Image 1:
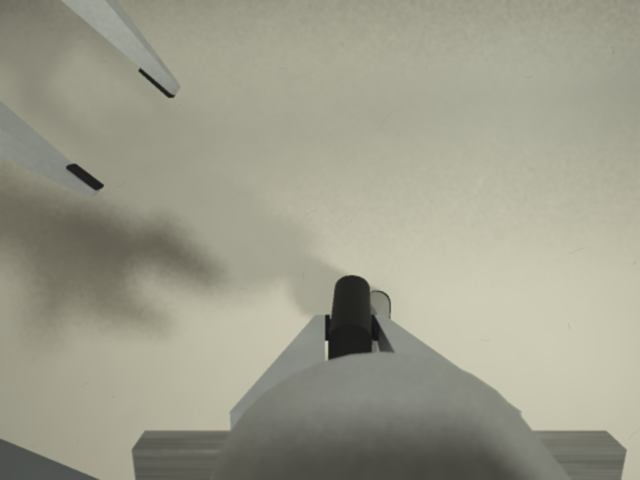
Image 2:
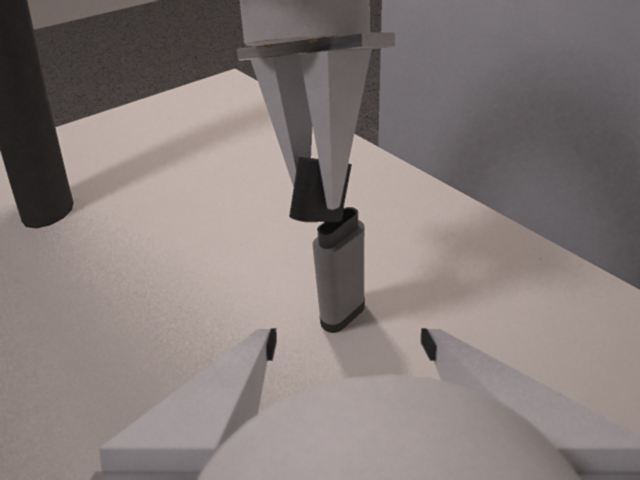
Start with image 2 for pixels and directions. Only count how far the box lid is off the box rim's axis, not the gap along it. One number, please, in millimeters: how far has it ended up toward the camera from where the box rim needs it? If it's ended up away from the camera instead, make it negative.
+11.9 mm
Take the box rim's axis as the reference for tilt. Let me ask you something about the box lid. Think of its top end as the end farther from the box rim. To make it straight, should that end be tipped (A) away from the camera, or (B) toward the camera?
B
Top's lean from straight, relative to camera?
27° away from the camera.
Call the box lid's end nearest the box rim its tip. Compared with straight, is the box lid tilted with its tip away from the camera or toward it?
It's tilted with its tip toward the camera.
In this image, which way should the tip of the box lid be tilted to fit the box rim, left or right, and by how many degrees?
Right, 14 degrees
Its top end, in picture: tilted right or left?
right
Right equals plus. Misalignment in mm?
-12.9 mm
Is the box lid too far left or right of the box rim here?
left
